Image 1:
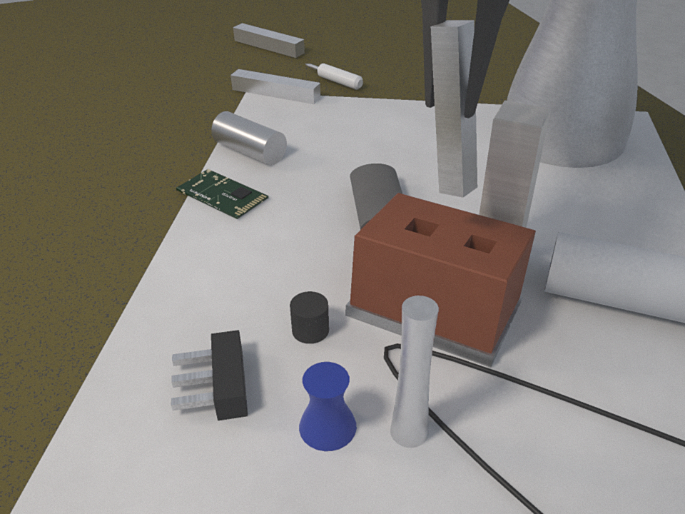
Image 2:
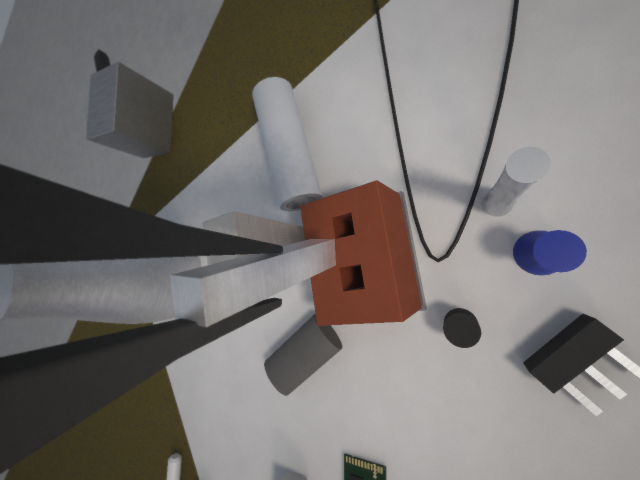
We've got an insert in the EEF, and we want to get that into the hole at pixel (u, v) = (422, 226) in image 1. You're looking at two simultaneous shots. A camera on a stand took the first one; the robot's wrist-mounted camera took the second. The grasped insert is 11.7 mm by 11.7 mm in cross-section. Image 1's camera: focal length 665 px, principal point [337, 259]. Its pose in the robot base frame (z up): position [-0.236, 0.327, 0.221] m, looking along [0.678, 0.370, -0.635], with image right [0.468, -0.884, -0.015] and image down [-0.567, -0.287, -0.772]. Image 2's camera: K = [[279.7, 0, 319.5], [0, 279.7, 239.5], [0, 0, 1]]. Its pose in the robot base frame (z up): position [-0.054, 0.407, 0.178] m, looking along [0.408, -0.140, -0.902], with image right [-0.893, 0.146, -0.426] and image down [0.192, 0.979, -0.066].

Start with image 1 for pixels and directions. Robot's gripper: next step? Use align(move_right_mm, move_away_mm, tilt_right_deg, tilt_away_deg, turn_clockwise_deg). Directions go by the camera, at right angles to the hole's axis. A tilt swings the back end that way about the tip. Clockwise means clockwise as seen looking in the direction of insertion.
align(-13.3, 3.0, 10, -3, -12)

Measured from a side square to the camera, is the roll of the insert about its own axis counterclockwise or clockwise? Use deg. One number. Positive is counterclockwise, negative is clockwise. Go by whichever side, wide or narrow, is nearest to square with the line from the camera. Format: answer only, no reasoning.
-32

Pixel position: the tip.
[458, 190]

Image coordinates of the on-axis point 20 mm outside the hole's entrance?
[427, 187]

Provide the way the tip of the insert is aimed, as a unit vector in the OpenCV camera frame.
[0.12, 0.87, 0.47]

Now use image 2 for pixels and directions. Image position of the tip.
[323, 251]

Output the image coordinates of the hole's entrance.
[351, 278]

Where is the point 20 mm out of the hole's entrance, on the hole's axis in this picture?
[332, 281]

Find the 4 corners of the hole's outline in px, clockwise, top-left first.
[339, 267], [360, 264], [364, 288], [342, 291]

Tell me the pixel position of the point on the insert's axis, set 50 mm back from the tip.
[242, 280]

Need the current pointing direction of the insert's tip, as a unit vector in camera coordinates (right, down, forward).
[0.50, -0.14, 0.86]

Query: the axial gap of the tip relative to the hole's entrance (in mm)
22 mm

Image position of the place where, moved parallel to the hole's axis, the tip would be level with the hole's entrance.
[345, 252]

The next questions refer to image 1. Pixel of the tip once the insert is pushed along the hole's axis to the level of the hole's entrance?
[451, 234]

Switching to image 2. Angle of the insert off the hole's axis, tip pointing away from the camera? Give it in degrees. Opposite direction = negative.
1
